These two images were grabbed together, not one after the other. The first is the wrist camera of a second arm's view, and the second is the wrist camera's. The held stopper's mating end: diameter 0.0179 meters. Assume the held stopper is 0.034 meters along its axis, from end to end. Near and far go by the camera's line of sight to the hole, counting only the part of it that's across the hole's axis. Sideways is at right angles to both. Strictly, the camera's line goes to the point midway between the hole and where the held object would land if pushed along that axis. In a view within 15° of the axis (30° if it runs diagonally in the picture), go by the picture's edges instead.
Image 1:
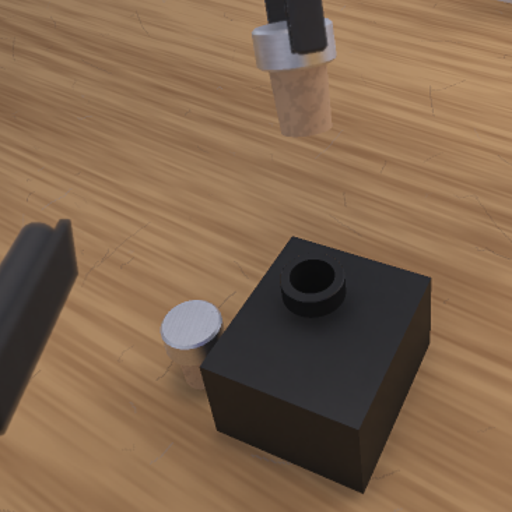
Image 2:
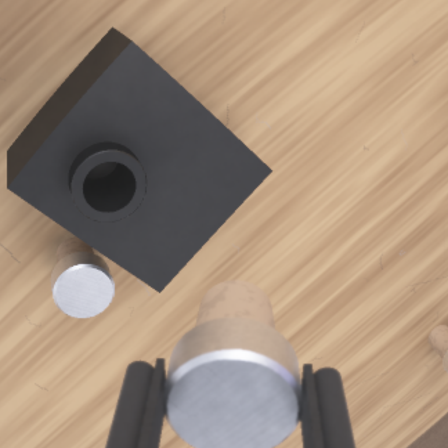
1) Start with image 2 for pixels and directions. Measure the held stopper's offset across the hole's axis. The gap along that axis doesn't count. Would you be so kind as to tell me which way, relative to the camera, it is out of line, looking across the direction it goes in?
Away from the camera

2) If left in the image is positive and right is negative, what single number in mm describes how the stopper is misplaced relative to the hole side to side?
-13.6 mm

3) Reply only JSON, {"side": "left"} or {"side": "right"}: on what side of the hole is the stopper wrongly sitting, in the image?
{"side": "right"}

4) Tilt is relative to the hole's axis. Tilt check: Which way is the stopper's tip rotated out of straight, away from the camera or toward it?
The tip is rotated 11.5° away from the camera.

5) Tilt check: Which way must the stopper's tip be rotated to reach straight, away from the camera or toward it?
The tip must be rotated 11.5° toward the camera.

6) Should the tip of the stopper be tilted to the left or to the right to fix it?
The tip should be tilted to the left.
